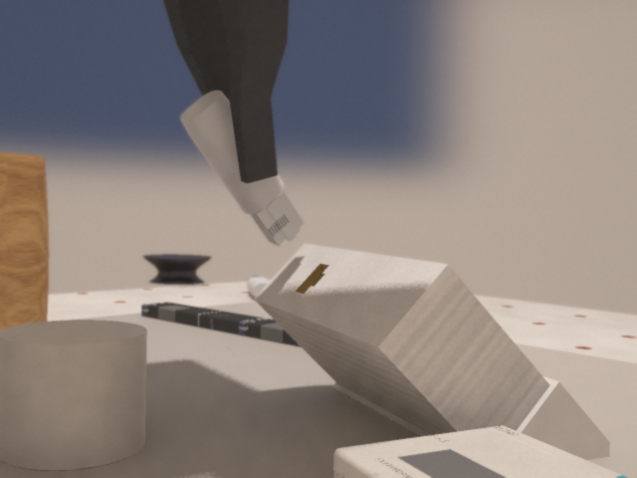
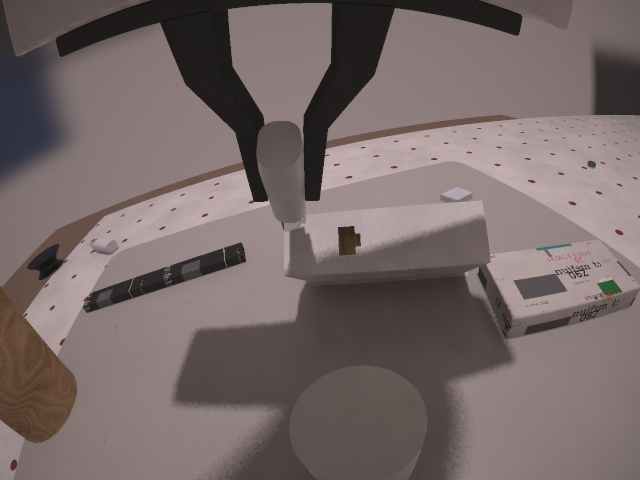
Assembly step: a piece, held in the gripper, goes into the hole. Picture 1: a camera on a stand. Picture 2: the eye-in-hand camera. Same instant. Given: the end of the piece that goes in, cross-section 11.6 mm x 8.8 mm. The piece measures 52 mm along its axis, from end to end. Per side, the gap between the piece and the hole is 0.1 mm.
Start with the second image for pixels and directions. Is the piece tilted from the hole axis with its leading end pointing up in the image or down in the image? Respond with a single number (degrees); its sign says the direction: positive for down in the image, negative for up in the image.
5
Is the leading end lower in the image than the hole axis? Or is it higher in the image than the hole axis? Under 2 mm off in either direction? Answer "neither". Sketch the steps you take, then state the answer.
Leading end at (292,217), hole at (346,240)
Gap along the axis ≈ 9.4 mm
Pushed straight in, it lands at (299,223)
Its miss has a component of 19.7 px up in the image
Scale that way ≈ 2.34 px/mm
Offset = 19.7 / 2.34 = 8.4 mm
So: Higher
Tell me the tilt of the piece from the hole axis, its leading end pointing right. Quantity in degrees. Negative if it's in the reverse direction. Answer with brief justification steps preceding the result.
Leading end at (292,217)
50 mm back along its center line: (279,147)
If it were straight, that would be at (229,165)
The difference has a component of 46.6 px right
At about 3.67 px/mm, that's 46.6 / 3.67 = 12.7 mm
Its back end leans asin(12.7 / 50) = 15° that way, so its leading end points left
So: -15
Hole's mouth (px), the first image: (312,278)
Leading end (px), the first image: (286,232)
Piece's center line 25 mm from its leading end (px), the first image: (247,174)
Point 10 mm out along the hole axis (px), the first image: (290,255)
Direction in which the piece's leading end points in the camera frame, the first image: [0.47, 0.72, 0.52]
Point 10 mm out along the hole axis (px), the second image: (342,235)
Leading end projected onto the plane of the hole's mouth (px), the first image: (305,252)
